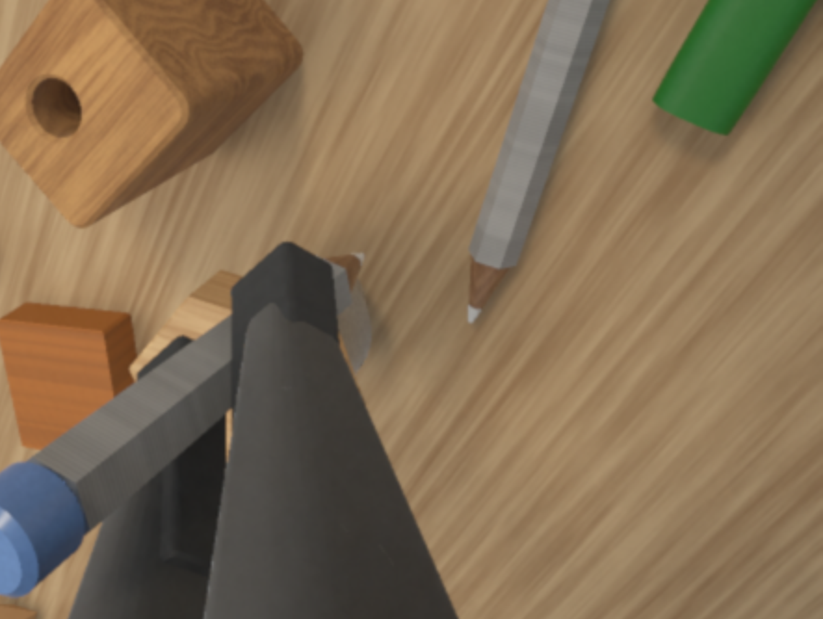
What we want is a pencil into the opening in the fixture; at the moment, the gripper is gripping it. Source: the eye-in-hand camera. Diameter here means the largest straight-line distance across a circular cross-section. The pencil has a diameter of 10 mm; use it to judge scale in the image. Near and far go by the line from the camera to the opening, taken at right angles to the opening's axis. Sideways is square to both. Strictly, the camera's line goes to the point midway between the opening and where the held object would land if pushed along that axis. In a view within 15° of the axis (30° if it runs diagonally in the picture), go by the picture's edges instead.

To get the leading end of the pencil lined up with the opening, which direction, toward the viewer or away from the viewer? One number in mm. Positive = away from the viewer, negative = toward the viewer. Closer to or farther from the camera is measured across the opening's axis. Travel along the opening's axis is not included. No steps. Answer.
40.0

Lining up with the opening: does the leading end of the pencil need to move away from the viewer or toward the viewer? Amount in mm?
Away, 40.0 mm

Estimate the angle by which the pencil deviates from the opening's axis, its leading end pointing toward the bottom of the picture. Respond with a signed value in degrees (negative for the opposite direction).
3.8

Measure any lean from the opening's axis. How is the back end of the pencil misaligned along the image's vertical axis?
Tilted up

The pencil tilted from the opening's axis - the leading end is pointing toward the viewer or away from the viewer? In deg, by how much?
Toward, 2.1 deg

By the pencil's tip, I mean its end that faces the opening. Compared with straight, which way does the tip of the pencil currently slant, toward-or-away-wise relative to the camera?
Toward the camera
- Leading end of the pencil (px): [361, 256]
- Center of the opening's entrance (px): [54, 109]
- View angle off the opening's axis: 37.5 deg
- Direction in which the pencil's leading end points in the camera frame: [0.49, -0.39, 0.78]
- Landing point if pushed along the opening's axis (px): [373, 243]
